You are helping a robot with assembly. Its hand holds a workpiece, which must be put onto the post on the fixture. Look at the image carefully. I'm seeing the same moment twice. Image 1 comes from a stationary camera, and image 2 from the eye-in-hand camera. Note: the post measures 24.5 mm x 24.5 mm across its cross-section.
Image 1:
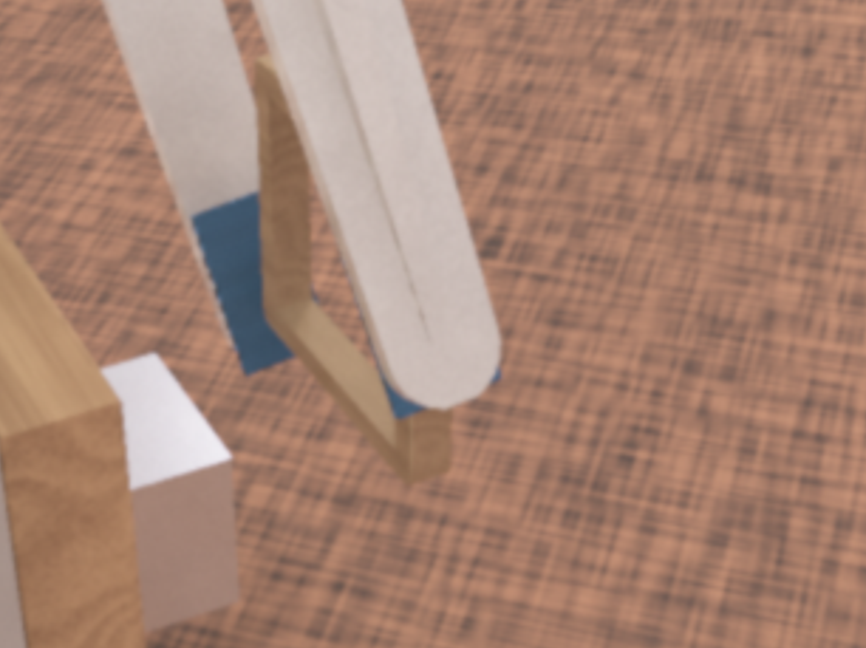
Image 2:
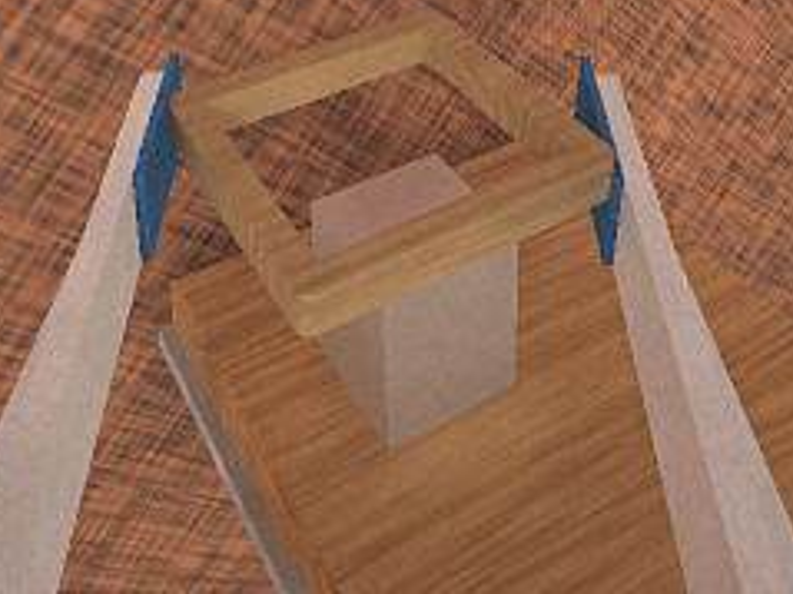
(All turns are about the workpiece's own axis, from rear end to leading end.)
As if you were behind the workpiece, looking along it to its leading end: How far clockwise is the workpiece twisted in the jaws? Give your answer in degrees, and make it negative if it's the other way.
-30
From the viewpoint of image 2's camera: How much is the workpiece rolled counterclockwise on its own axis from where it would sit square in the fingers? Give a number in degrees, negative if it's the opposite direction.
30
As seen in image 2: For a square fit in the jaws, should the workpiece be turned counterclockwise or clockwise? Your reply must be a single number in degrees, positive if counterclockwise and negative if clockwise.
-30
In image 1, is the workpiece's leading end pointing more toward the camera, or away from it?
Toward
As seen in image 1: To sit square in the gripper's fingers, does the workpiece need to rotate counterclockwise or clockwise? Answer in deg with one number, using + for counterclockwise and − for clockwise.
30
